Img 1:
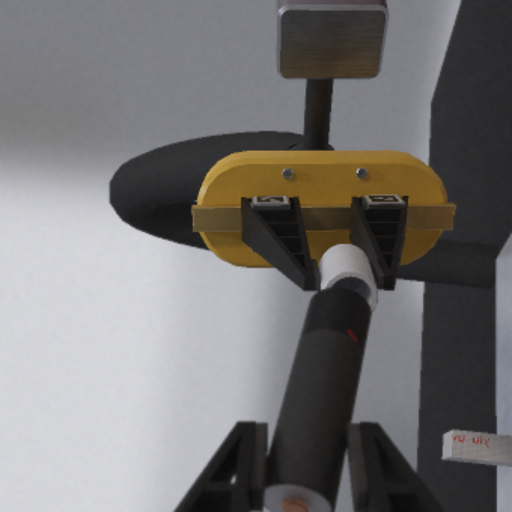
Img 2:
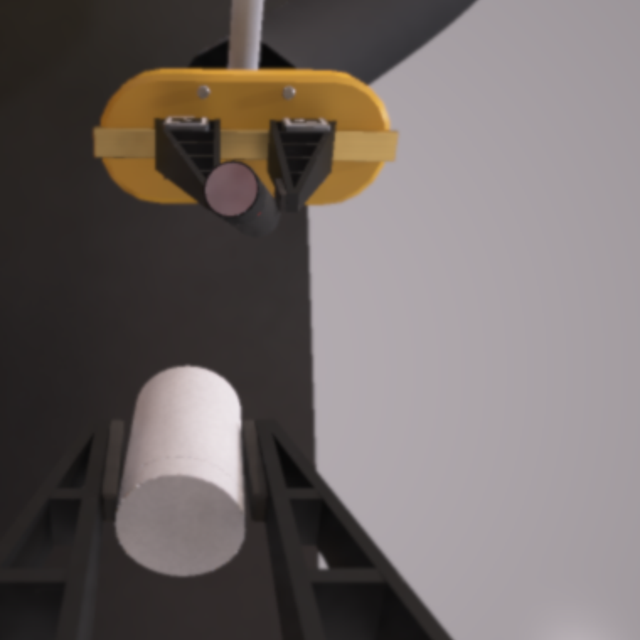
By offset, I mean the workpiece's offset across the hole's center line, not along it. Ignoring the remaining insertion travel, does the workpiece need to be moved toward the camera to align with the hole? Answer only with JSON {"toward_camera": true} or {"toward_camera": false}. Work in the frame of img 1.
{"toward_camera": false}
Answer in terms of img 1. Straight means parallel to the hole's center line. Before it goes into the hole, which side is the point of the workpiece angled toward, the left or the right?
It's angled toward the right.
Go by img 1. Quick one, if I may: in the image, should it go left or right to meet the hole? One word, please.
right
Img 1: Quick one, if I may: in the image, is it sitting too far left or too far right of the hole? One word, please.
left
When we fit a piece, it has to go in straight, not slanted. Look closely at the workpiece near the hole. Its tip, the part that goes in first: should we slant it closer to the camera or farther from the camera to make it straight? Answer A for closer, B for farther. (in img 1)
B
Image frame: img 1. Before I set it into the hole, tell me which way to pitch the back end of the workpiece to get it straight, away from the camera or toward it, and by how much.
Toward the camera by 21°
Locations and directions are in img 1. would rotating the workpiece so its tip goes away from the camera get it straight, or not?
yes
